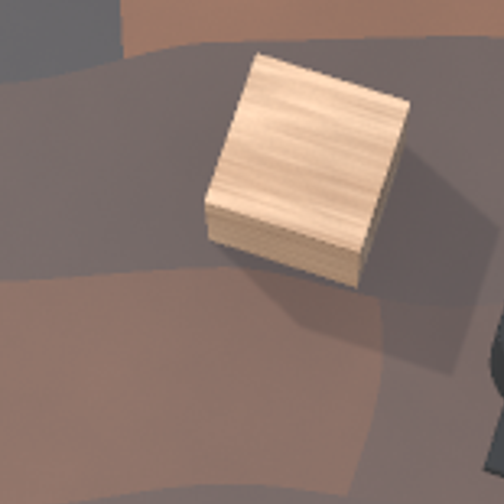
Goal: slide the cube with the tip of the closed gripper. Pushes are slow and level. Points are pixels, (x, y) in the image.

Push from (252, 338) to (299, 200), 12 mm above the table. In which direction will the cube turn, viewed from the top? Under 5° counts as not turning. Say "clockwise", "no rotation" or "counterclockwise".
no rotation
